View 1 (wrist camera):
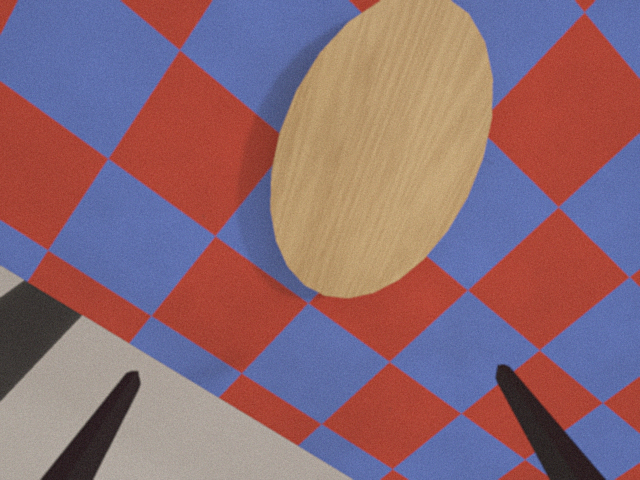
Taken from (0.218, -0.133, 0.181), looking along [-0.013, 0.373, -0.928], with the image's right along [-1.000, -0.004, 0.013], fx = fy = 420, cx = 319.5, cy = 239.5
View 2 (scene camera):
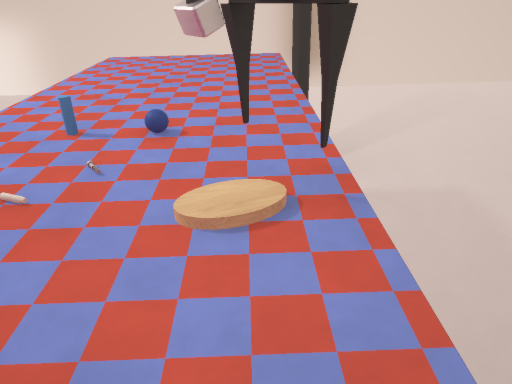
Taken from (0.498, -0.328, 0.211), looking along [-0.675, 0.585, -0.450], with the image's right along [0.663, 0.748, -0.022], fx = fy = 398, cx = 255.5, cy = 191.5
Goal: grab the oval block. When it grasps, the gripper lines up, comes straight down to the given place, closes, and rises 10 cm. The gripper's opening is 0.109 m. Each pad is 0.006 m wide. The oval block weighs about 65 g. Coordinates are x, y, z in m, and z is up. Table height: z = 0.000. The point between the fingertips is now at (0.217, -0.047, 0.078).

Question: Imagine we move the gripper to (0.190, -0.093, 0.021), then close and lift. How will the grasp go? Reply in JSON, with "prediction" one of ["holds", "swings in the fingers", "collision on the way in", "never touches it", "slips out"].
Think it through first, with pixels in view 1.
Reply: Open fingertips: (246, 183) and (525, 179)
Their height above the table: 0.021 m
Way in: clear.
Between the pads: nothing. They close 0.007 m short of it.
Answer: {"prediction": "never touches it"}
